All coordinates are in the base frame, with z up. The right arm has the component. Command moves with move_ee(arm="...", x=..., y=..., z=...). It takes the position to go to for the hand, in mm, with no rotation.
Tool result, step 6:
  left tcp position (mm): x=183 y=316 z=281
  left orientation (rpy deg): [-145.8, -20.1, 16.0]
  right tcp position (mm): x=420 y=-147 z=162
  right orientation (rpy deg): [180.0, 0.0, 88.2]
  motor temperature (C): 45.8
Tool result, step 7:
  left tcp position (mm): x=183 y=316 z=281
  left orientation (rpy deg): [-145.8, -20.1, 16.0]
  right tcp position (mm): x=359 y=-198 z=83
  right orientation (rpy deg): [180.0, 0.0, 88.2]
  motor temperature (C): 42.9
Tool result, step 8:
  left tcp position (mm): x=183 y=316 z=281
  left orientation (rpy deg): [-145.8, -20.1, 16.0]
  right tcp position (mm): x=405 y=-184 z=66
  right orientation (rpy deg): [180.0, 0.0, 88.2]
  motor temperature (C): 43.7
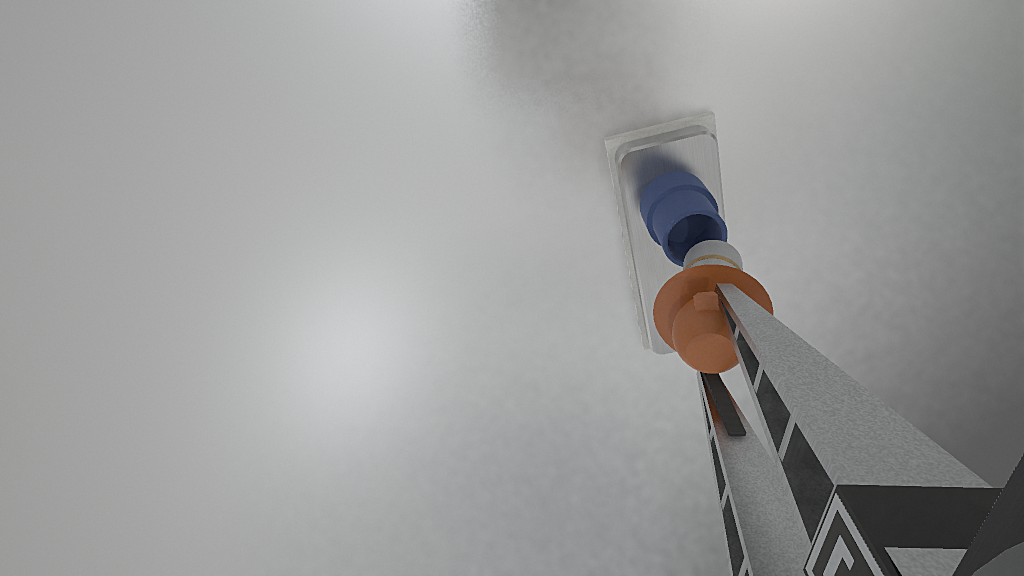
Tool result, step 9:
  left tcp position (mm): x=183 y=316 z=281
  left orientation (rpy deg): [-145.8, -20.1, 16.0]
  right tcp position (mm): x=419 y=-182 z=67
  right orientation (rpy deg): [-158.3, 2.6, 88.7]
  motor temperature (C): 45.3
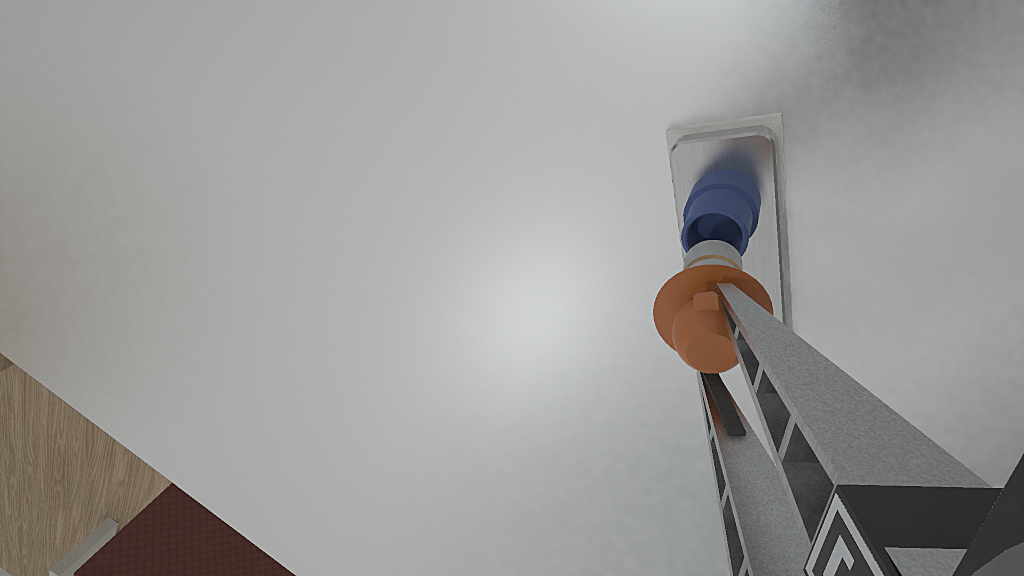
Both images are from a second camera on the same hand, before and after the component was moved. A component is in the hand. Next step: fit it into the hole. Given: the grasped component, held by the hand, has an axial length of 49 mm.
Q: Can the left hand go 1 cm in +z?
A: move_ee(arm="left", x=183, y=316, z=291)
